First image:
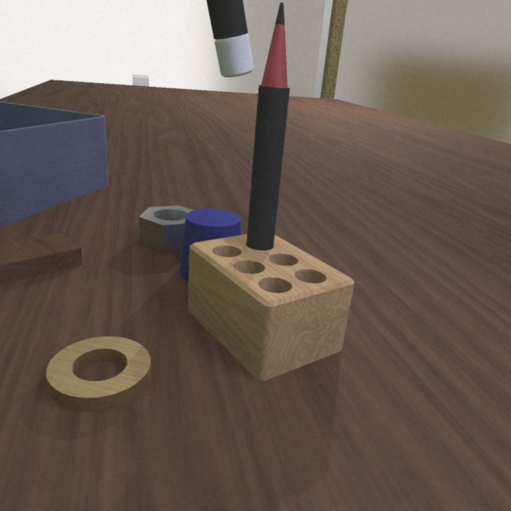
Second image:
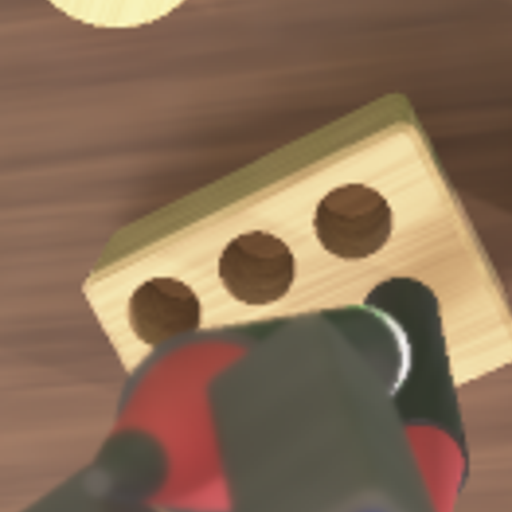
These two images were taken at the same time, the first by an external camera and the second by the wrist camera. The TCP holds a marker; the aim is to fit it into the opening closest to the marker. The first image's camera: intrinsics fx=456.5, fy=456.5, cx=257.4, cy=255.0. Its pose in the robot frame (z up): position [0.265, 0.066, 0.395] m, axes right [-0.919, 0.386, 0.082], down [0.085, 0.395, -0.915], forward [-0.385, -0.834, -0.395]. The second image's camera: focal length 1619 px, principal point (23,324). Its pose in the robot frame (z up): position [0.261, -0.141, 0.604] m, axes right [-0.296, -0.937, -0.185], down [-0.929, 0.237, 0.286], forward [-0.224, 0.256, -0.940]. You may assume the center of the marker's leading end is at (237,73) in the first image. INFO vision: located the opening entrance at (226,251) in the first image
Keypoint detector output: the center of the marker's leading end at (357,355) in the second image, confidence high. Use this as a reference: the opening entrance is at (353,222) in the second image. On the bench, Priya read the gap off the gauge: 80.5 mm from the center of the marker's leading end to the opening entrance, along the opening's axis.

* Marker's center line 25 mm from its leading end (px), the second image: (338,364)
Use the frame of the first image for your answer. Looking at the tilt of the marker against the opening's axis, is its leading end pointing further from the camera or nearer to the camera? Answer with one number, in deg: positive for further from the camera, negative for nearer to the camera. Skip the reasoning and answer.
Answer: 8
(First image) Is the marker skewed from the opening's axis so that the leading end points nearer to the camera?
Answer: No
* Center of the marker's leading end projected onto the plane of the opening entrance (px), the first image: (227,251)
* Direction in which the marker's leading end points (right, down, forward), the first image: [0.16, 0.84, 0.51]
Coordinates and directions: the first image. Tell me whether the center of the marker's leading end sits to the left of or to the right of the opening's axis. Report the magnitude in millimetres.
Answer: 0.1 mm right
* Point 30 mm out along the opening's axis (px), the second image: (354,262)
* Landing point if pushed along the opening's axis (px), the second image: (353,222)
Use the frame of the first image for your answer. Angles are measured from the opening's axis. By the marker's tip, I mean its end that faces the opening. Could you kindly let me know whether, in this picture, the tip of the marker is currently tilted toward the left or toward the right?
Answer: The tip is tilted toward the right.
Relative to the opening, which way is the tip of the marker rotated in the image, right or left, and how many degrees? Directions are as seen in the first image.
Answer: Right, 14 degrees
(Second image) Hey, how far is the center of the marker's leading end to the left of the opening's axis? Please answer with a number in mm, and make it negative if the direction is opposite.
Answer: 0.0
